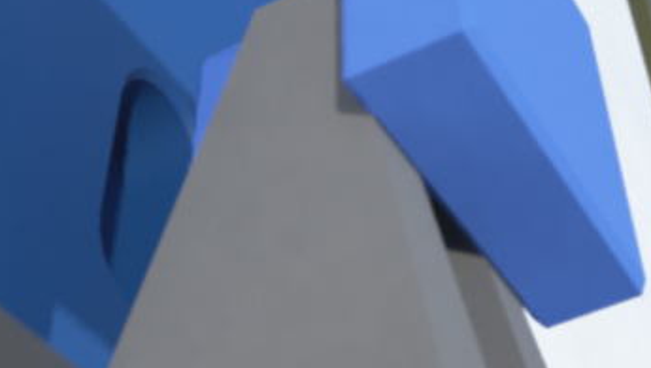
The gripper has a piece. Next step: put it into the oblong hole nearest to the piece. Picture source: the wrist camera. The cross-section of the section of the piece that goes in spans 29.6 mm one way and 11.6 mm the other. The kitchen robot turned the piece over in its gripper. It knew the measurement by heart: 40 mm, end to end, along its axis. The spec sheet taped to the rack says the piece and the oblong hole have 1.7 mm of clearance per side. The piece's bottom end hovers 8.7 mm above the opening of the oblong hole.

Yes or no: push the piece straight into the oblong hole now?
Yes. It's lined up and straight, so guide it straight in.
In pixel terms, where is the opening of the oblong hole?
(157, 190)
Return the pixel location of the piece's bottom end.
(217, 162)
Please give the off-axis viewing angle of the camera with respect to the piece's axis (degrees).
64
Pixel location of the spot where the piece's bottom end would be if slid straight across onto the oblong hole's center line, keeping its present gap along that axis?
(222, 163)
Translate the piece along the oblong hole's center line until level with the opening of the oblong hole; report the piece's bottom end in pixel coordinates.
(151, 189)
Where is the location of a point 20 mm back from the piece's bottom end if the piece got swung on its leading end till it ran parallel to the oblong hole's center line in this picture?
(374, 97)
